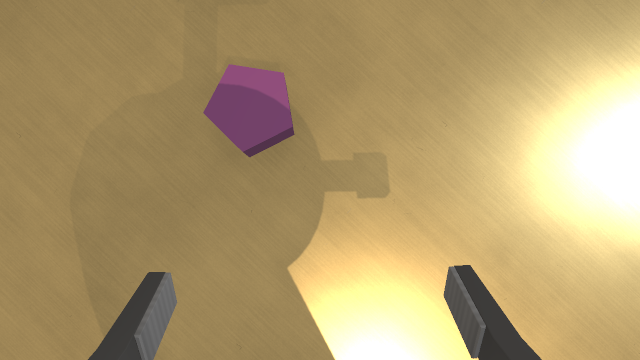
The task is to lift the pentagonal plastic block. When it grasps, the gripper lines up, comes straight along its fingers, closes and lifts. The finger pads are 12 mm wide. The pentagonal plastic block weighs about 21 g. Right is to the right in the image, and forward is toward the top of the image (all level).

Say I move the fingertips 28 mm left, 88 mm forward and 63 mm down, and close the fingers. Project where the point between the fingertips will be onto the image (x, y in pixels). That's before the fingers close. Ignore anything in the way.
(254, 74)

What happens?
It's held firmly, and lifts cleanly.

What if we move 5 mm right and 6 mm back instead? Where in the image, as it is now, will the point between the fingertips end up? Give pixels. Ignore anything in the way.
(326, 304)

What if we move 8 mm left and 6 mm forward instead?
(286, 265)

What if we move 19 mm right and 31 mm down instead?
(358, 267)

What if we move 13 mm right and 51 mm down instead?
(338, 260)
